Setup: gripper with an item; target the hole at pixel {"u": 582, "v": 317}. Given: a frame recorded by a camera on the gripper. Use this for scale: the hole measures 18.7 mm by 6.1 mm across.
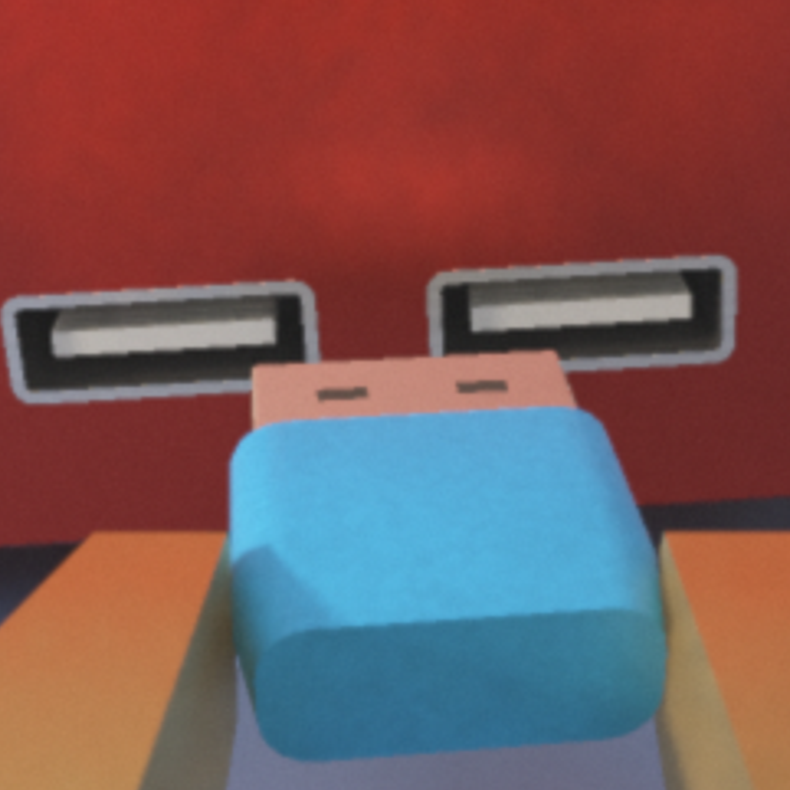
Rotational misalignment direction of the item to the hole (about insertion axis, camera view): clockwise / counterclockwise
clockwise

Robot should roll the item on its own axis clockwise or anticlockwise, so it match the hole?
anticlockwise

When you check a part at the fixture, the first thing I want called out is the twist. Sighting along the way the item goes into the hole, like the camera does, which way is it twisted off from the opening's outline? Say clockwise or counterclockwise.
clockwise

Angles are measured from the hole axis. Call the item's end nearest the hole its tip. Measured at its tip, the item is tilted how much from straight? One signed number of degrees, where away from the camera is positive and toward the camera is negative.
-3°

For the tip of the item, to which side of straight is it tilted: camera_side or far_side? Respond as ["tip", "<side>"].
["tip", "camera_side"]

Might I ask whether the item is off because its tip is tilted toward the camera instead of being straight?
Yes

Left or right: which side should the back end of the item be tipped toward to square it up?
Left

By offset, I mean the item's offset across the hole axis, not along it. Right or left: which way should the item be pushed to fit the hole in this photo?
It should be pushed to the right.
